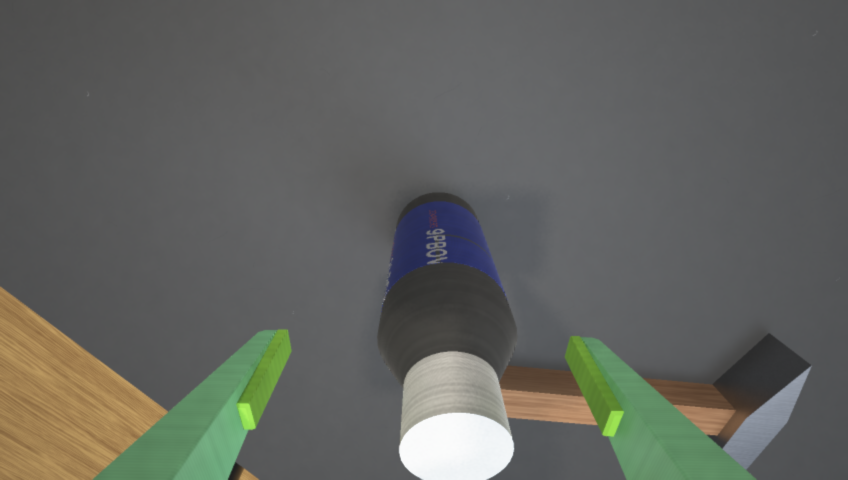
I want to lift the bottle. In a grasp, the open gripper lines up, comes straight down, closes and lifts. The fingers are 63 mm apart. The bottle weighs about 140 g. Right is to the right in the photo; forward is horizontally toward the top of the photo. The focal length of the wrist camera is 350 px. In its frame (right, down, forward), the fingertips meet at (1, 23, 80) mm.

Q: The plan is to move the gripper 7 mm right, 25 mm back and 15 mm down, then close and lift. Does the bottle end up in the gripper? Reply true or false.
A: true
